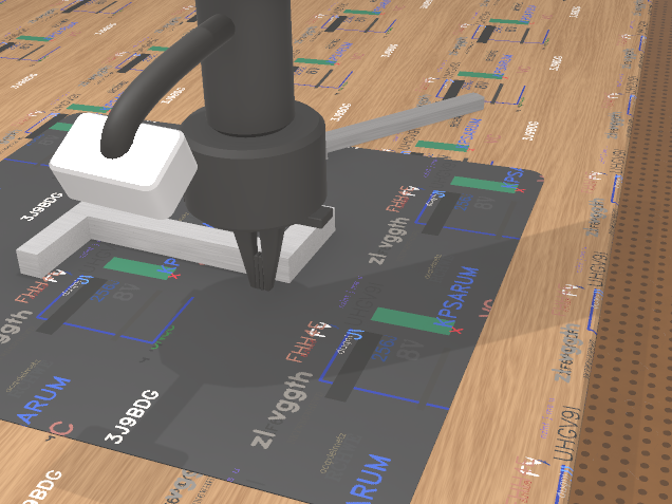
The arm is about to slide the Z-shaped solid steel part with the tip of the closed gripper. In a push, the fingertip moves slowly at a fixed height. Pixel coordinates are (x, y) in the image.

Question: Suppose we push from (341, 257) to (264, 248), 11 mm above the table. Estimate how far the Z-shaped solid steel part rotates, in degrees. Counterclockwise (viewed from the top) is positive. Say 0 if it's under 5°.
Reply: 0
